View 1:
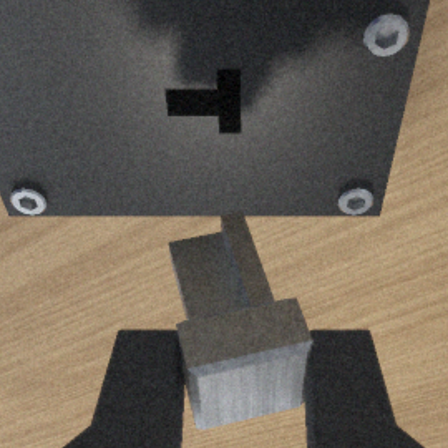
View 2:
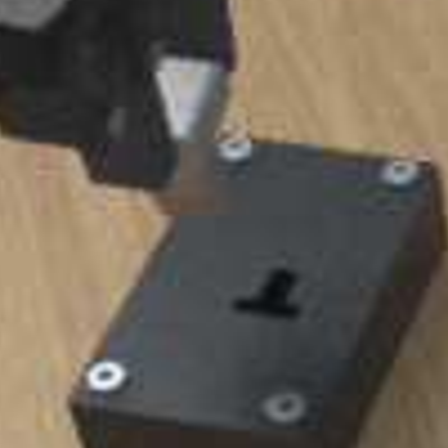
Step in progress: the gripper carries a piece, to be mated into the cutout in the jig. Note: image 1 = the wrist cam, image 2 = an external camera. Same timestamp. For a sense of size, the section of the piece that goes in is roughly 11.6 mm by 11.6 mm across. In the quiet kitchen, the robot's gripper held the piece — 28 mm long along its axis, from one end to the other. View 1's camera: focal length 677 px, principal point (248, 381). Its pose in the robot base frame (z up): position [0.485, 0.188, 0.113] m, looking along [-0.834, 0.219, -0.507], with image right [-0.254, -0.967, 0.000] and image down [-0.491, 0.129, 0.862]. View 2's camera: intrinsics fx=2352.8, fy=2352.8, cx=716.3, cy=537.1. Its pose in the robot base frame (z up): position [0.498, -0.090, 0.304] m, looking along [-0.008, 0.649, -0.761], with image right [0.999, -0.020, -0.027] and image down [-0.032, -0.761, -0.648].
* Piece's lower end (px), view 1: (205, 243)
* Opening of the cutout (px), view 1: (203, 102)
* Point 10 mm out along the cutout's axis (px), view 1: (201, 145)
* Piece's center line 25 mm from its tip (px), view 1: (247, 377)
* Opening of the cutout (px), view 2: (275, 292)
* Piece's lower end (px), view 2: (204, 192)
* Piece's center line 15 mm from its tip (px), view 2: (178, 140)
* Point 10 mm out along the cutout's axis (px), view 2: (265, 250)
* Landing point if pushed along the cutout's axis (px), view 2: (228, 288)
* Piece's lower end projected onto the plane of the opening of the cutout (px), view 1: (210, 145)
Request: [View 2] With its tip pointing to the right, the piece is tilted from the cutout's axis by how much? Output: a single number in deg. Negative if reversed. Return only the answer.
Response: 7.3
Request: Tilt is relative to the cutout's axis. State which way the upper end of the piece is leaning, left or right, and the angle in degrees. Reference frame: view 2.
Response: Left, 7.3 degrees
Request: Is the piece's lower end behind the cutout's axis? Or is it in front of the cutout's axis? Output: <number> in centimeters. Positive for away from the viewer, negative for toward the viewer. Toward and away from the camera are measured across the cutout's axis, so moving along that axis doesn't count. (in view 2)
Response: 0.37
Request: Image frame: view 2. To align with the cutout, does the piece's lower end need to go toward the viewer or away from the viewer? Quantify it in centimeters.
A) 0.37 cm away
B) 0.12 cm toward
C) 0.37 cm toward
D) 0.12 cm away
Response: C
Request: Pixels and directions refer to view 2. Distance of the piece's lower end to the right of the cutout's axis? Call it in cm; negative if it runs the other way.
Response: -0.77
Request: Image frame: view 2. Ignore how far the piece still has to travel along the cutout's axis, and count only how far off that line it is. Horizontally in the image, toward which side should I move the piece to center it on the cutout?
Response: The right.
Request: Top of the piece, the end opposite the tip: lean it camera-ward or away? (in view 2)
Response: Away
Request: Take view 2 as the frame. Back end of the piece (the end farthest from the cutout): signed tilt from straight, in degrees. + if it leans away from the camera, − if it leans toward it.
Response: -13.2°
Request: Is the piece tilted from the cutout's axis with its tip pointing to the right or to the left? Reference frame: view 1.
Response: Left
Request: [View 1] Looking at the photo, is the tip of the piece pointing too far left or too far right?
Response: It's pointing too far left.
